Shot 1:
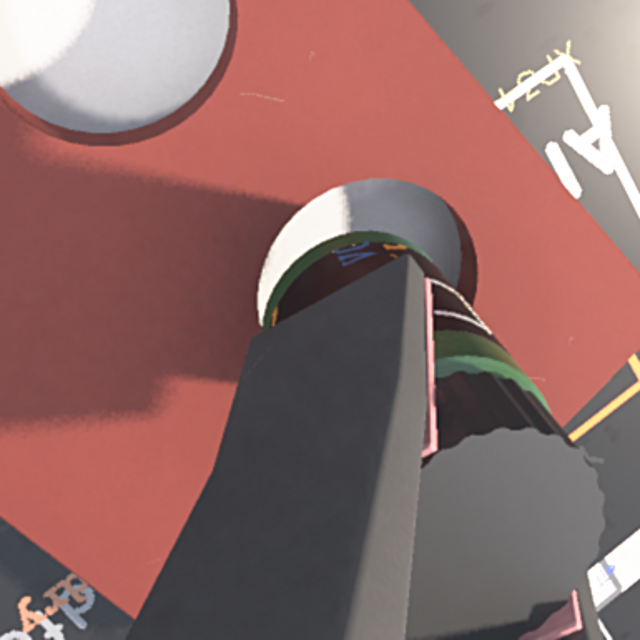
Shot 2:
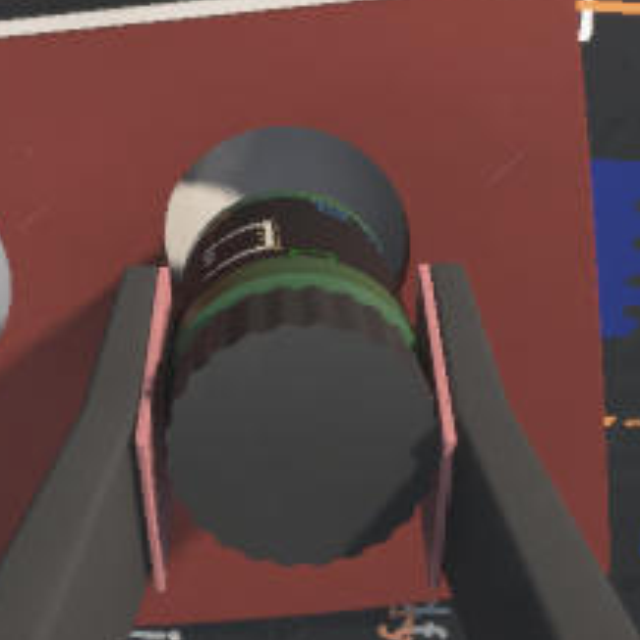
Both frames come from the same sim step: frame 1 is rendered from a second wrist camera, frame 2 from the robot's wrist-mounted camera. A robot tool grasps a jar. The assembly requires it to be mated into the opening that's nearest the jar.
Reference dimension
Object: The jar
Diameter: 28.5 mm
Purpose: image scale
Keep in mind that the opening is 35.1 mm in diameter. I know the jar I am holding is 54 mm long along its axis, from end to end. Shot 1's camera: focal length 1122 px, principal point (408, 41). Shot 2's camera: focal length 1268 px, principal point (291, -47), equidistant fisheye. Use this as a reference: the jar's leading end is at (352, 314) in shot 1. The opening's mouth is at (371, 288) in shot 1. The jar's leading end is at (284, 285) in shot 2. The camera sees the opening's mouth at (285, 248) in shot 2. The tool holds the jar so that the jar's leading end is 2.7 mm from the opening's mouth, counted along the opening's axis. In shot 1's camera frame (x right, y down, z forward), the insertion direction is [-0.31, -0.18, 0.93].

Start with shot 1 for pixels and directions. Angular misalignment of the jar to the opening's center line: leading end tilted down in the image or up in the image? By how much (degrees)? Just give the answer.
up, 2°

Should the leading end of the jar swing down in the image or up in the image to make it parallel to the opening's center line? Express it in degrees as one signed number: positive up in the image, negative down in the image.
-2

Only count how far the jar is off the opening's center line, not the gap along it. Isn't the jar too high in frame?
No

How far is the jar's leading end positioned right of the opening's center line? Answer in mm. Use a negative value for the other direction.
-3.8

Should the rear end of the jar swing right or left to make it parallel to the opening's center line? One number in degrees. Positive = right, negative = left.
0

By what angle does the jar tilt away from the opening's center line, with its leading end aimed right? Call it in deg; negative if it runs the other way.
0
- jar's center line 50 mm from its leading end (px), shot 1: (475, 519)
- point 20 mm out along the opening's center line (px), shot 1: (412, 345)
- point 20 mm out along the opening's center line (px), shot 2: (284, 289)
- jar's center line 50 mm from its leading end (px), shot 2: (301, 433)
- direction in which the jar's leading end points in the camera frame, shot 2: [-0.04, -0.05, 1.00]
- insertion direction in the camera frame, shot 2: [0.00, -0.03, 1.00]
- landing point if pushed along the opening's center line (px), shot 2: (284, 279)
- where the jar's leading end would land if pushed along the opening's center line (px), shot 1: (347, 307)
